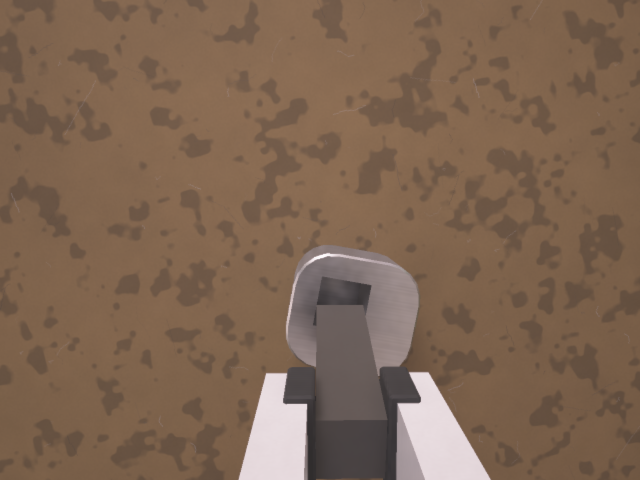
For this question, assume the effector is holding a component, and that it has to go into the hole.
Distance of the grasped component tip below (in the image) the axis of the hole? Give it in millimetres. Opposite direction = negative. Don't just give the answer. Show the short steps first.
Tip at (339, 325), hole at (342, 305)
Gap along the axis ≈ 1.7 mm
Pushed straight in, it lands at (339, 324)
Its miss has a component of 19.1 px down in the image
Scale that way ≈ 3.25 px/mm
Offset = 19.1 / 3.25 = 5.9 mm
Final answer: 5.9
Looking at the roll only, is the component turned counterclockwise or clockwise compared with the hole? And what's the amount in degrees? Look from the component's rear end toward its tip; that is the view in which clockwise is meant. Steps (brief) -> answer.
Across its tip, its midline runs from (316, 326) to (362, 325)
Matched to the hole, that would run from (317, 322) to (362, 329)
So it's rolled about 11° counterclockwise
Final answer: 11° counterclockwise
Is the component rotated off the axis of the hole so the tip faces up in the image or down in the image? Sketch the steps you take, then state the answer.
Tip at (339, 325)
50 mm back along its center line: (350, 442)
If it were straight, that would be at (357, 396)
The difference has a component of 48.3 px down in the image
At about 4.89 px/mm, that's 48.3 / 4.89 = 9.9 mm
Its rear end leans asin(9.9 / 50) = 11° that way, so its tip points up in the image
Final answer: Up
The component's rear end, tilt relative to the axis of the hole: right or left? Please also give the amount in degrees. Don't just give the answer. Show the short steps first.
Tip at (339, 325)
50 mm back along its center line: (350, 442)
If it were straight, that would be at (357, 396)
The difference has a component of 6.5 px left
At about 5.08 px/mm, that's 6.5 / 5.08 = 1.3 mm
Its rear end leans asin(1.3 / 50) = 1° that way, so its tip points right
Final answer: 1° left
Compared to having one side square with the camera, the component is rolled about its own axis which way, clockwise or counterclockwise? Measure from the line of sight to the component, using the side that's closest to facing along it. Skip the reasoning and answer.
Clockwise
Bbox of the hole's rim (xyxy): [312, 276, 371, 333]
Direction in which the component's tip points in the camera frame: [0.00, -0.29, 0.96]
